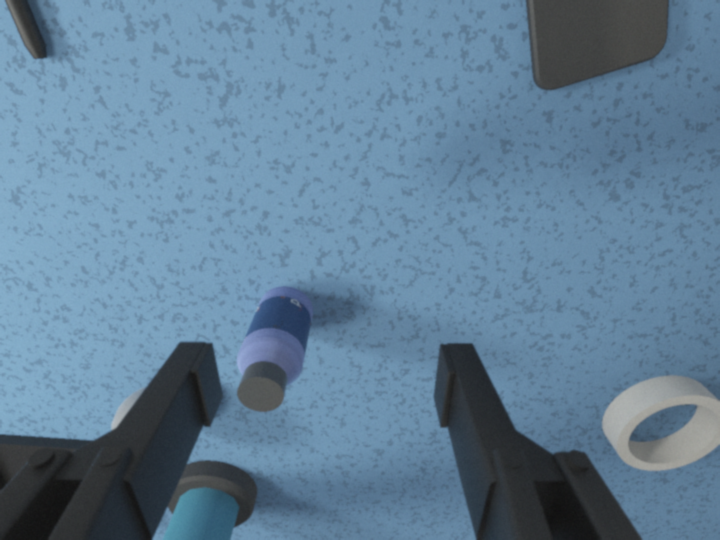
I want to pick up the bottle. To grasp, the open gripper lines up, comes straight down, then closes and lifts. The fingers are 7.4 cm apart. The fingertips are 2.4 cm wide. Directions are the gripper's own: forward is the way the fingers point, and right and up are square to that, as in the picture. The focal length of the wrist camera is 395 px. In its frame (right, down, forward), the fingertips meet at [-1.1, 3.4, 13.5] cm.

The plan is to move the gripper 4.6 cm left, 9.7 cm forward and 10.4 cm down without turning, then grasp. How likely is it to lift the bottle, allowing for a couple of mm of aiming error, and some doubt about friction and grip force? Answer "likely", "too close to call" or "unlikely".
unlikely

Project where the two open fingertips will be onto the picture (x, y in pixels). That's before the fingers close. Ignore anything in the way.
[219, 391] and [328, 391]

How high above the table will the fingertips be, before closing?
6.9 cm
